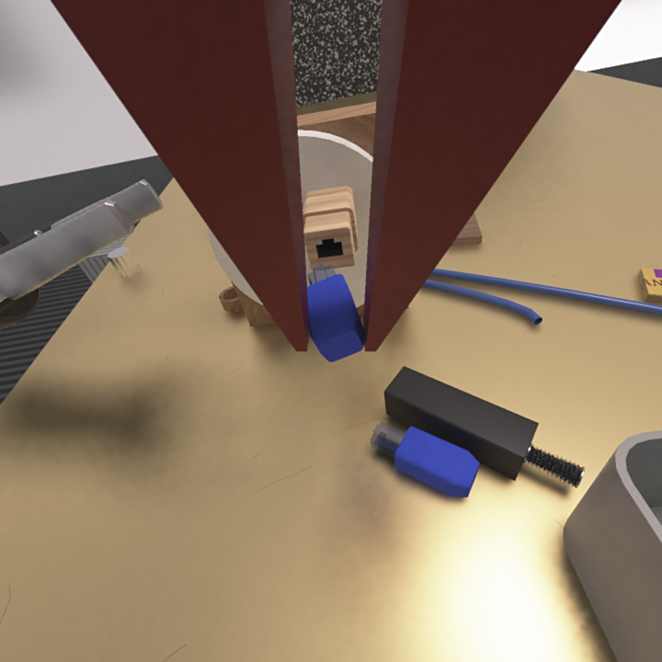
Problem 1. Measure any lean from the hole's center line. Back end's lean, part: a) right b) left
a
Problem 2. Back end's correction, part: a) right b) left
b
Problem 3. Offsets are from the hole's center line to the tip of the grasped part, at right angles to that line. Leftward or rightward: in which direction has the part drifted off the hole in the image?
Leftward
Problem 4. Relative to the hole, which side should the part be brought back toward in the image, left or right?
Right
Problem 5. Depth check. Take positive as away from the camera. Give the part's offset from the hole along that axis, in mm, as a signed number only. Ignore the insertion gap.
+4.7
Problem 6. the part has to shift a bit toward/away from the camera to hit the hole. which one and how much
toward, 4.7 mm
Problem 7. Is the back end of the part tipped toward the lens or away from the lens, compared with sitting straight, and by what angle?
Toward the lens, 3°
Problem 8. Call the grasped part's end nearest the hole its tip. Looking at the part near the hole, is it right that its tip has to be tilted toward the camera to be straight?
Yes
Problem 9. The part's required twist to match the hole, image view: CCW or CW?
CW
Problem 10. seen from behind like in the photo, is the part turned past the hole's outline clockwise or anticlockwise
anticlockwise
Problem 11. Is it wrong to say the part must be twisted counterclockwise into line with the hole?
Yes
